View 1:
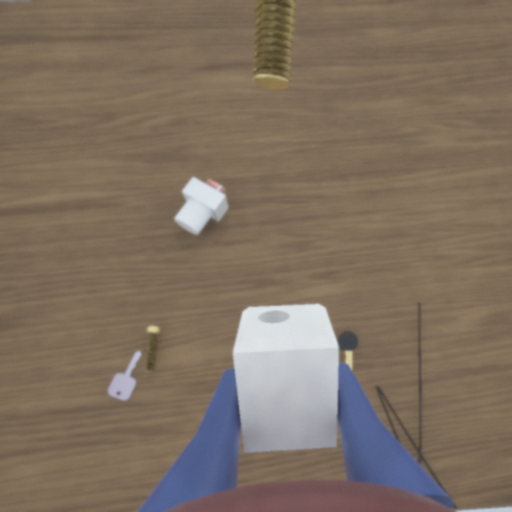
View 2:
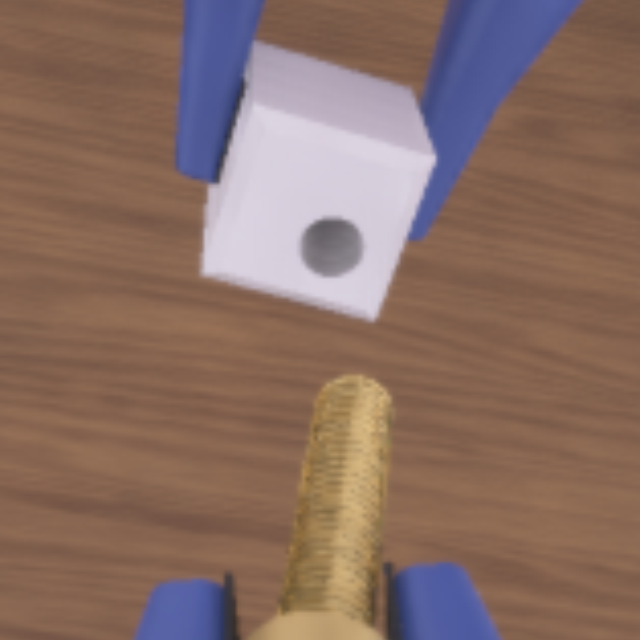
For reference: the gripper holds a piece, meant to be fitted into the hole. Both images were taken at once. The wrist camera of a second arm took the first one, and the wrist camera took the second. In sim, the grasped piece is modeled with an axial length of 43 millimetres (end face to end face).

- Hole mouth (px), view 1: [274, 316]
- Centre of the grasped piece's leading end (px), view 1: [271, 83]
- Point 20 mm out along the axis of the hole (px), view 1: [269, 246]
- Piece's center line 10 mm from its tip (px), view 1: [274, 25]
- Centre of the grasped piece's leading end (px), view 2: [354, 407]
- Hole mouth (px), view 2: [331, 247]
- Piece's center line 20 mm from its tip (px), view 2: [338, 529]
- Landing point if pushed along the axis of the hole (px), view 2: [327, 203]
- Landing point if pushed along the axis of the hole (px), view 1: [283, 325]

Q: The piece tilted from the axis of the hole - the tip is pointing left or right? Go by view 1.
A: Left

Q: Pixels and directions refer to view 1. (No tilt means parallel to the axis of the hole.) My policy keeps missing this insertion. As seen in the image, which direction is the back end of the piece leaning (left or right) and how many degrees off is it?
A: Right, 7 degrees

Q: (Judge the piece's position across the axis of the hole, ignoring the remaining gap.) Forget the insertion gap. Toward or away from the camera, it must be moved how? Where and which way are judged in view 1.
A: Away from the camera

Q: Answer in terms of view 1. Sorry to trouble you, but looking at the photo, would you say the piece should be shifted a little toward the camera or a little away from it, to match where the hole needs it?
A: away

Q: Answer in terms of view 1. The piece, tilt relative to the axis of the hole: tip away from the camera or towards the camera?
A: Towards

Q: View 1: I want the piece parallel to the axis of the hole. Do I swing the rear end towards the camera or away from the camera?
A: Towards
